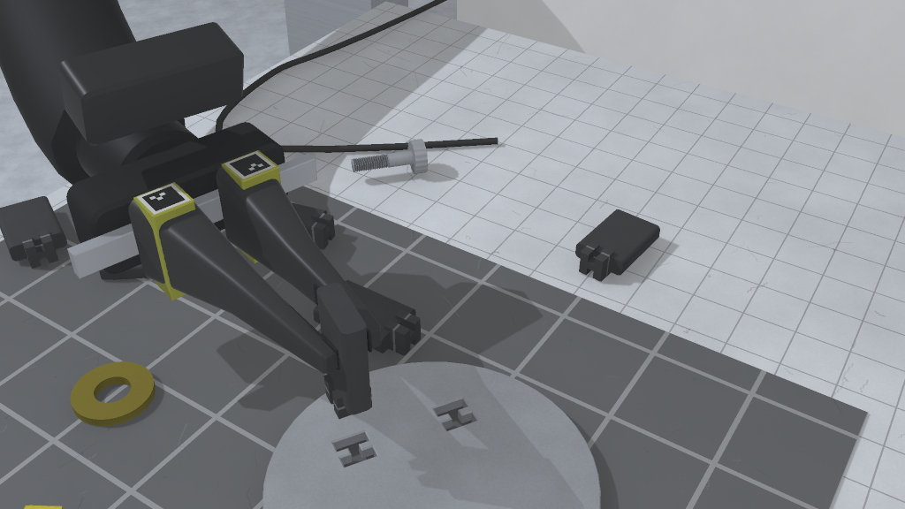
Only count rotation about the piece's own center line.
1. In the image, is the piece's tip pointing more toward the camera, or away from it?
away
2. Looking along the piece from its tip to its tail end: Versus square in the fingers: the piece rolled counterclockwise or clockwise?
counterclockwise
